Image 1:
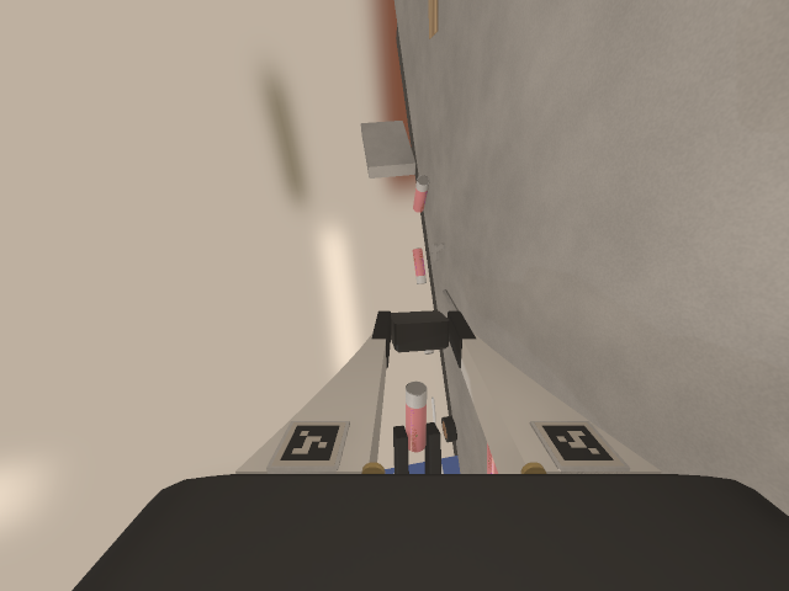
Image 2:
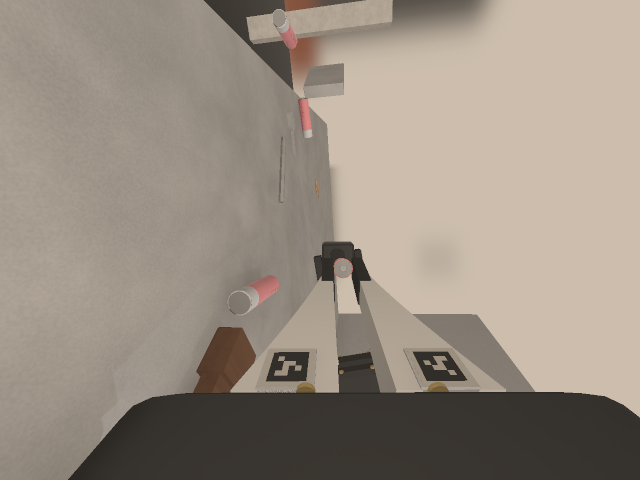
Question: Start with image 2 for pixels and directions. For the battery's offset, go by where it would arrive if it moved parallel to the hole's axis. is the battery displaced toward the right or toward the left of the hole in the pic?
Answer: toward the right
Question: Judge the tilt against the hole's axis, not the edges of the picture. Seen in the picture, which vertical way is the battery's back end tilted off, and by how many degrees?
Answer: Up, 10°
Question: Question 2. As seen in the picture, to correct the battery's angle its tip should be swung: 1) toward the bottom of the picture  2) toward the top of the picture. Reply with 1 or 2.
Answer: 2
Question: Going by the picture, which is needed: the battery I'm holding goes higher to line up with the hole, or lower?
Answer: higher
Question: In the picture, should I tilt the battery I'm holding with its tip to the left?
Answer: Yes
